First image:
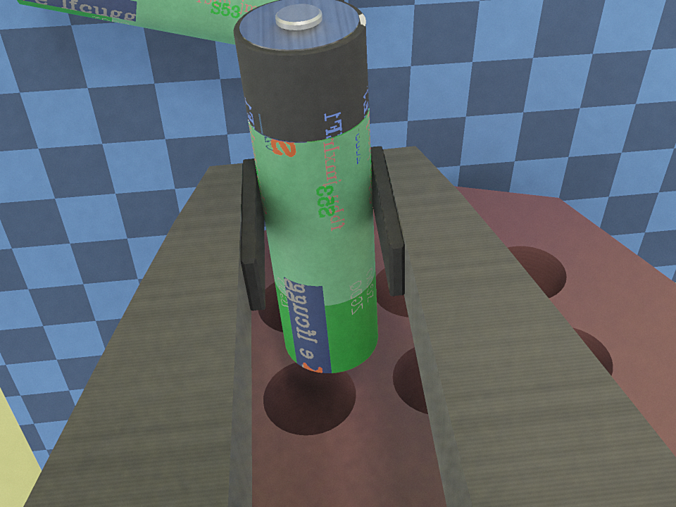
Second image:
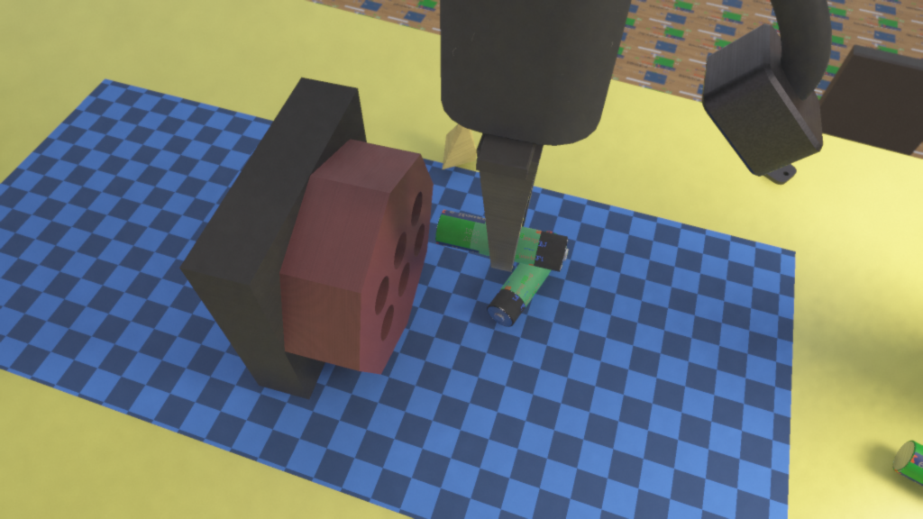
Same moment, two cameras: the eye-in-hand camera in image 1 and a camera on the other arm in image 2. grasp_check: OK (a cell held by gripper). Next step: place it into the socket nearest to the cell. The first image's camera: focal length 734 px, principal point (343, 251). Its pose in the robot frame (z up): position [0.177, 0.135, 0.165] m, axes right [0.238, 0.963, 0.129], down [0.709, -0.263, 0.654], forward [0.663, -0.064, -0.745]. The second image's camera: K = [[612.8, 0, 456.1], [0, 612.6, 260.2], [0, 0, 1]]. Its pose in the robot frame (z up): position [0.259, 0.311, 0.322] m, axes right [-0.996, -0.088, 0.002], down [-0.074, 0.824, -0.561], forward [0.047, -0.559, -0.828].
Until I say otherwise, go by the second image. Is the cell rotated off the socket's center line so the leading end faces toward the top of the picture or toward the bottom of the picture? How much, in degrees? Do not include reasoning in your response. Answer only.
0°
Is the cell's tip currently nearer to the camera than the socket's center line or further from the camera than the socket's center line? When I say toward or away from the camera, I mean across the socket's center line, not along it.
nearer
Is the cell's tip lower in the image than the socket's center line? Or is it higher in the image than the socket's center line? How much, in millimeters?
lower, 6.0 mm
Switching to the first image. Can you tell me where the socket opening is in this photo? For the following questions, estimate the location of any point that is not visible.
(309, 395)
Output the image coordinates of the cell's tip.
(331, 337)
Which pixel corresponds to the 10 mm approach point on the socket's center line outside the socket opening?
(305, 364)
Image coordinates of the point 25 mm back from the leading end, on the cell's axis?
(321, 241)
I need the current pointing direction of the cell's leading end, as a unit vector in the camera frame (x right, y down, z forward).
[0.06, 0.75, 0.66]
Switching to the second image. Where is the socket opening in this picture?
(416, 209)
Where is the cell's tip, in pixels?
(440, 226)
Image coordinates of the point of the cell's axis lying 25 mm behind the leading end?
(487, 237)
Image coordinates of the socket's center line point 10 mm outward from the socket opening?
(435, 213)
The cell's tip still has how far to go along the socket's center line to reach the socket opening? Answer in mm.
14.3 mm
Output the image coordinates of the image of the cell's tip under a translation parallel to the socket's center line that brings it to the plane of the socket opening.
(413, 220)
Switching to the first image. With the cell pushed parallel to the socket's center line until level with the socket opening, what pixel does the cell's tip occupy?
(336, 383)
